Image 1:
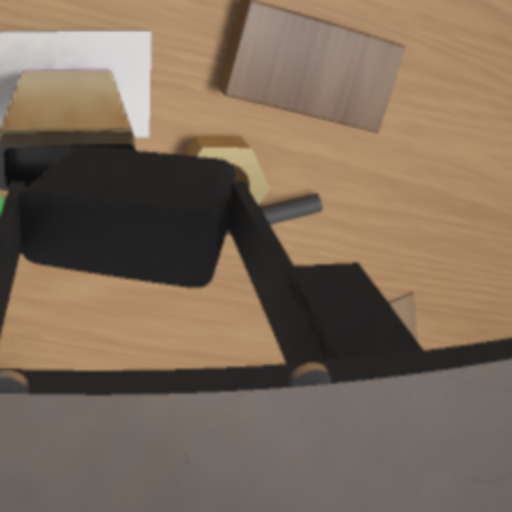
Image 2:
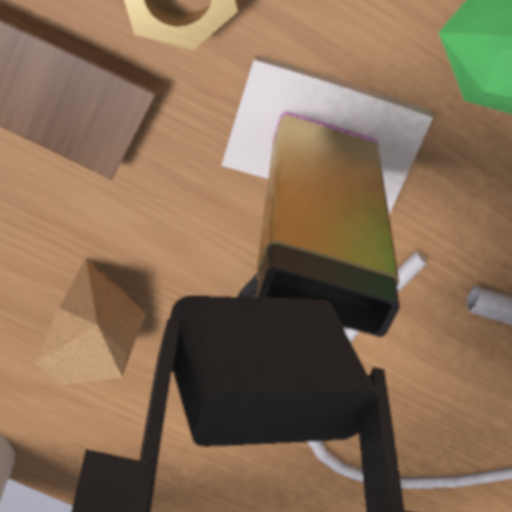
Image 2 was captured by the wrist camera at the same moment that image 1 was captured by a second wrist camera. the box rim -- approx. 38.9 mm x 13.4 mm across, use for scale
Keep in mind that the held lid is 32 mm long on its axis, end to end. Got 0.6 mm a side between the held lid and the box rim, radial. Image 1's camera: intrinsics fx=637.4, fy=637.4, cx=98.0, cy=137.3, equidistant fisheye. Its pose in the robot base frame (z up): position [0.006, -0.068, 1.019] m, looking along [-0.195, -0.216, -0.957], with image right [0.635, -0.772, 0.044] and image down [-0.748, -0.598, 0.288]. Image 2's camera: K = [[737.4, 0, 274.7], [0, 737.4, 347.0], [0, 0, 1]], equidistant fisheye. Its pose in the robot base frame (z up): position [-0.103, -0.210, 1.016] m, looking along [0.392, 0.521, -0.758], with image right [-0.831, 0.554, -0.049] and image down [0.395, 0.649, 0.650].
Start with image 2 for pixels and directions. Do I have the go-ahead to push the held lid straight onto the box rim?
No. Swing the held lid's rear end 20 degrees left and 5 degrees toward the camera, pivoting on its leading end. Move the held lid 20.7 mm right and 4.7 mm away from the camera. Then guide it straight on.

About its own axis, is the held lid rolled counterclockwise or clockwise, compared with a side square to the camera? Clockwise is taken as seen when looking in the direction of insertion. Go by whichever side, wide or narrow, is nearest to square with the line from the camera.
Clockwise
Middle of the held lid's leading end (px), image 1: (149, 184)
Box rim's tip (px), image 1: (65, 167)
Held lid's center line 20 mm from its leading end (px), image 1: (128, 216)
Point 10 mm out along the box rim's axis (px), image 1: (65, 180)
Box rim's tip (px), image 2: (328, 303)
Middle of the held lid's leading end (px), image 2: (249, 323)
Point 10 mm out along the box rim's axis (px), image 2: (328, 326)
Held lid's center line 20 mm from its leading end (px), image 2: (272, 379)
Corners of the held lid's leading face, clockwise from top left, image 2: (175, 293), (335, 299), (313, 349), (160, 348)
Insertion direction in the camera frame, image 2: [0.05, -0.65, 0.76]
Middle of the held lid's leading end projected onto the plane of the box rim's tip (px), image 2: (254, 285)
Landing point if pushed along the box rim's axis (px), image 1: (142, 163)
